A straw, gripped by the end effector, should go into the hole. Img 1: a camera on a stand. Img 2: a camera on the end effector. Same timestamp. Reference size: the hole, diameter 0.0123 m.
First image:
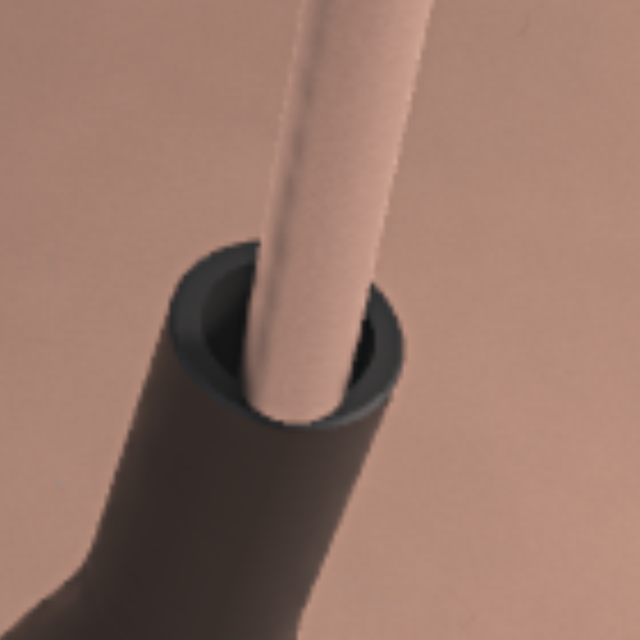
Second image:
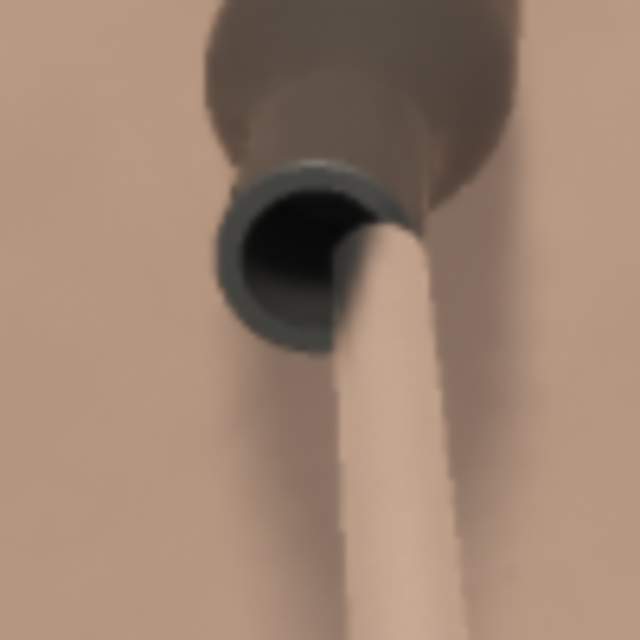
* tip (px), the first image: (292, 376)
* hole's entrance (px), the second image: (316, 259)
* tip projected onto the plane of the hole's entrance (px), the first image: (288, 388)
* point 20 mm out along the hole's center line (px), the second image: (297, 340)
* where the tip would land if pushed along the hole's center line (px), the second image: (379, 261)
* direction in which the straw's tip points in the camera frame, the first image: [0.01, 0.50, 0.87]
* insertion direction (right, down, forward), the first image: [-0.12, 0.56, 0.82]
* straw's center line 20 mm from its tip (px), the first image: (326, 205)
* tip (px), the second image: (379, 266)
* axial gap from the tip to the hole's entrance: 1.3 mm
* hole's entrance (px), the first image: (287, 329)
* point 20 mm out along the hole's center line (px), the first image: (356, 141)
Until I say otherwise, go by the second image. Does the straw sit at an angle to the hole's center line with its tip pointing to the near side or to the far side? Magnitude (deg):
near side, 6 degrees
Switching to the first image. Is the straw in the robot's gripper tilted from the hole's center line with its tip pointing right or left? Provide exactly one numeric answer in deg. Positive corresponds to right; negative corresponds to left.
5
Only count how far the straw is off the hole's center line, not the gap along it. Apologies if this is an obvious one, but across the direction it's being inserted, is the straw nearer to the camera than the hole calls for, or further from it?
nearer
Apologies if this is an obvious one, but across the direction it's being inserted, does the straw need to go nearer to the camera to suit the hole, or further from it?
further
